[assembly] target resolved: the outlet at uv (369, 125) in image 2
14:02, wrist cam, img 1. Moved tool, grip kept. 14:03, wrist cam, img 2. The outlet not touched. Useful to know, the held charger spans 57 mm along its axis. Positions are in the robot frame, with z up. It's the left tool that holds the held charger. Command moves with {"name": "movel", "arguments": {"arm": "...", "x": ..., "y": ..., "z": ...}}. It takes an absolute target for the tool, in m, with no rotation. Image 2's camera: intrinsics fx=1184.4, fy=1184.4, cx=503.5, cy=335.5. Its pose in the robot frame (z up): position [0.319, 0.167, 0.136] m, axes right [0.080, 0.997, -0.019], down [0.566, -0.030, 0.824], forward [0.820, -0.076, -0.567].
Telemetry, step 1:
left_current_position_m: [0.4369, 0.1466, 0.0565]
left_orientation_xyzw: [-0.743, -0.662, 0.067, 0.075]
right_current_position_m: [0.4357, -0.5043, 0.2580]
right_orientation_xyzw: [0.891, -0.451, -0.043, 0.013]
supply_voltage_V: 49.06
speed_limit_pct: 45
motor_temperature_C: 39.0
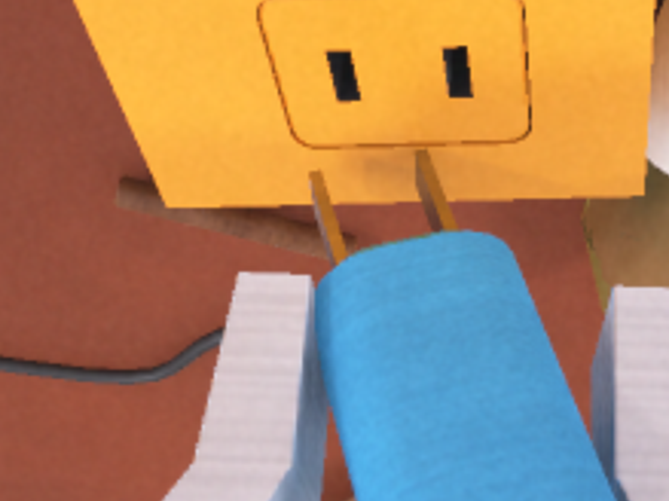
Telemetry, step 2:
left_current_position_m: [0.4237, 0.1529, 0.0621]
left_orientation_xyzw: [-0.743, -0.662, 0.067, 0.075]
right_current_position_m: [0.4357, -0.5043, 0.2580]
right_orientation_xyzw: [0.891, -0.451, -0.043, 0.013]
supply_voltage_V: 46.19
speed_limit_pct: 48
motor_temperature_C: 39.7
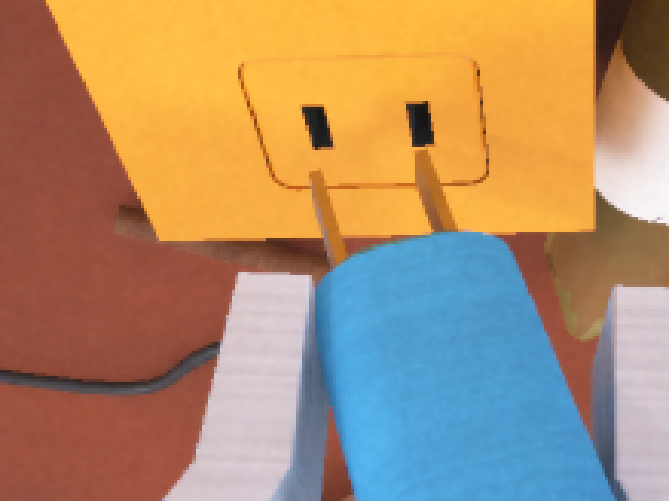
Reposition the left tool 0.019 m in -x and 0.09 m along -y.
{"name": "movel", "arguments": {"arm": "left", "x": 0.4047, "y": 0.0629, "z": 0.0621}}
